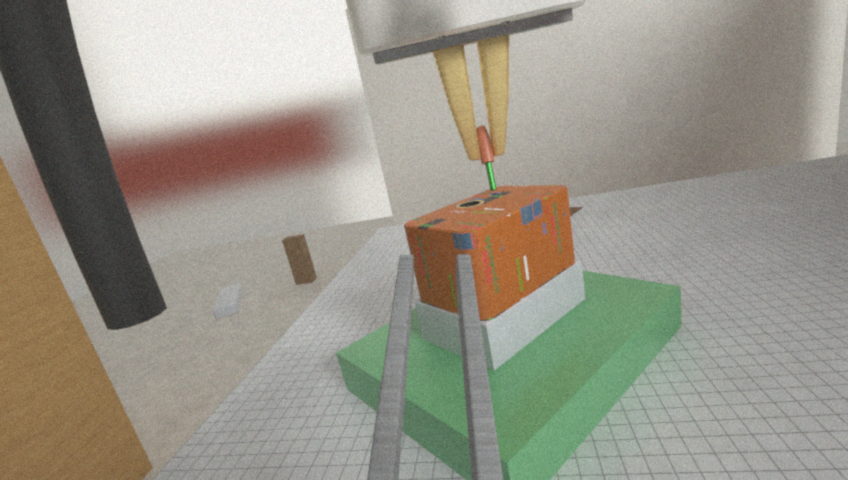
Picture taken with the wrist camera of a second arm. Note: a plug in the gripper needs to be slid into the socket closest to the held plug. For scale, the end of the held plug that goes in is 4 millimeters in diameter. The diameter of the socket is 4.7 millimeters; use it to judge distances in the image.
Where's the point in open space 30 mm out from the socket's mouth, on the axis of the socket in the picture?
x=486, y=146
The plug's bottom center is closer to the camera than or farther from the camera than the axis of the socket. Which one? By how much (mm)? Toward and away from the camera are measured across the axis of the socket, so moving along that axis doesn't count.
Unclear from this view: somewhere between 10.0 mm closer and 3.0 mm farther. I'd look again from closer, or from another side.
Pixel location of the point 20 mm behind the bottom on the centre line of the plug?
x=487, y=159
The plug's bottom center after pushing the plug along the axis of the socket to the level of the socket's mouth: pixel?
x=494, y=193
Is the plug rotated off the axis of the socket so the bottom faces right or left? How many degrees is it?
2.5 deg right
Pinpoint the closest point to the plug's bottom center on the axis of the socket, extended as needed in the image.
x=493, y=190
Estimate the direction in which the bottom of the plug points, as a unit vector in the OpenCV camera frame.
[0.19, 0.98, -0.02]
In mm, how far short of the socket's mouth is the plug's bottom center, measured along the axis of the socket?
2.2 mm
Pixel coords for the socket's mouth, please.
x=494, y=194
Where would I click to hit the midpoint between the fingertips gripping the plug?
x=486, y=157
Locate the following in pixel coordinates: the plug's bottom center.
x=493, y=190
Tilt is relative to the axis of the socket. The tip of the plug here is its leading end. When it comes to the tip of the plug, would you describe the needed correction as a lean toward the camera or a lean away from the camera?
Away
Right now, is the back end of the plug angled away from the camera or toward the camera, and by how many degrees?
Away from the camera, 17.4 degrees
